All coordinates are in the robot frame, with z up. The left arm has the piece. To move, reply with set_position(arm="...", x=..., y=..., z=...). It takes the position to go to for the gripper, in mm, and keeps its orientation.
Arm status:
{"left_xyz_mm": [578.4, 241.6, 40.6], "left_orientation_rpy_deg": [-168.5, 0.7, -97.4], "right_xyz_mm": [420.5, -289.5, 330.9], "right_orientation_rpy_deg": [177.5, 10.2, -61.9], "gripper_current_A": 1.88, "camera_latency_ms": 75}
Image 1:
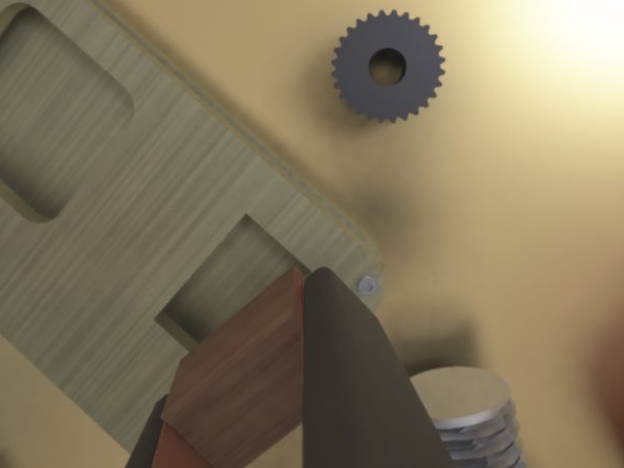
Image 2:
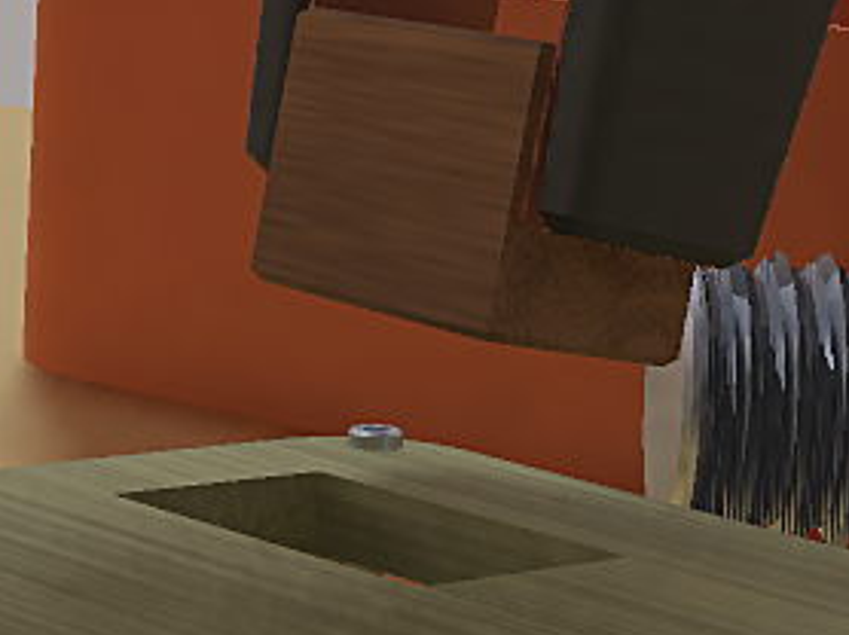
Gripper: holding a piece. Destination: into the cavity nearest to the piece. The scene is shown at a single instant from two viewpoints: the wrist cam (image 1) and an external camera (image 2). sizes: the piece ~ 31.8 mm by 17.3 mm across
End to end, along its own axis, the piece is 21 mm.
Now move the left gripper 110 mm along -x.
set_position(arm="left", x=468.4, y=241.6, z=40.6)
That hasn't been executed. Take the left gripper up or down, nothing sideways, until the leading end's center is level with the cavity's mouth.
set_position(arm="left", x=578.4, y=241.6, z=26.9)
